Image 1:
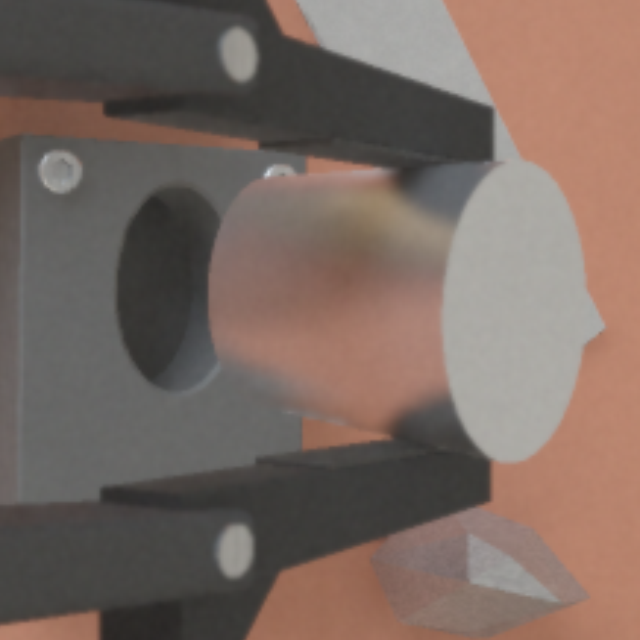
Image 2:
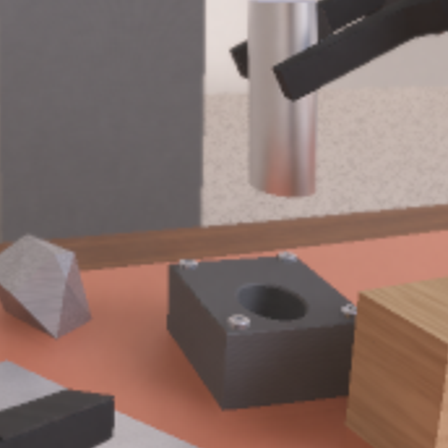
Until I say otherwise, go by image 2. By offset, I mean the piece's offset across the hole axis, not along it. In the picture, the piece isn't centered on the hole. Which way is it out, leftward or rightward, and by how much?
Rightward, 1.5 mm
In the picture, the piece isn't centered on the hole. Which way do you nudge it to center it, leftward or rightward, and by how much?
Leftward, 1.5 mm
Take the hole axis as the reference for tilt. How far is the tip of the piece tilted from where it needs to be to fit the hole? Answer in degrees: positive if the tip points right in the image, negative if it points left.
+2°
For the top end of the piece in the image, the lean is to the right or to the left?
left
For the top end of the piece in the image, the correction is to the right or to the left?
right
